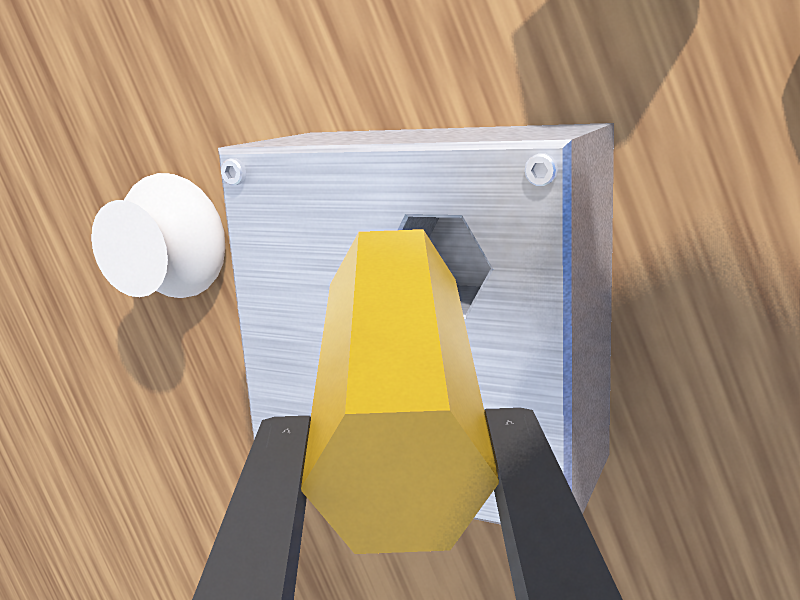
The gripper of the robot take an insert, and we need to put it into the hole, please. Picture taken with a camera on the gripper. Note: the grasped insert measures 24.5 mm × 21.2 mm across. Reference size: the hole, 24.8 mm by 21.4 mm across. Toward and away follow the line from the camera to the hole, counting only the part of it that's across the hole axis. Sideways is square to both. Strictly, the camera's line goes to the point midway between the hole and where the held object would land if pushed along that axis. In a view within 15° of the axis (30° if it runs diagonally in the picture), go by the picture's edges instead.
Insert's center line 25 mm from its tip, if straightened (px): (327, 319)
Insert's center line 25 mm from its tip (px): (395, 341)
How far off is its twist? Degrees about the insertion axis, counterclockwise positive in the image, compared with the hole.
-4
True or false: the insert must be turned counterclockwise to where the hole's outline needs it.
True
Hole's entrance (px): (435, 266)
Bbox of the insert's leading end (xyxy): [333, 229, 451, 330]
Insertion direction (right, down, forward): [0.43, -0.27, 0.86]
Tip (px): (392, 281)
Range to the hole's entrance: 16.9 cm
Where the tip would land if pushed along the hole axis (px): (432, 258)
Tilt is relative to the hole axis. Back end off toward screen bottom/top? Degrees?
Toward screen bottom, 21°
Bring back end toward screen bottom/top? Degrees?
Toward screen top, 21°
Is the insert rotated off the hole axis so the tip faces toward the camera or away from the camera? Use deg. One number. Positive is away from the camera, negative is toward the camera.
19
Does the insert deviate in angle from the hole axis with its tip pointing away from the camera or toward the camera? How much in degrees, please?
Away, 19°
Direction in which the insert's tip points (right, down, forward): [-0.02, -0.42, 0.91]
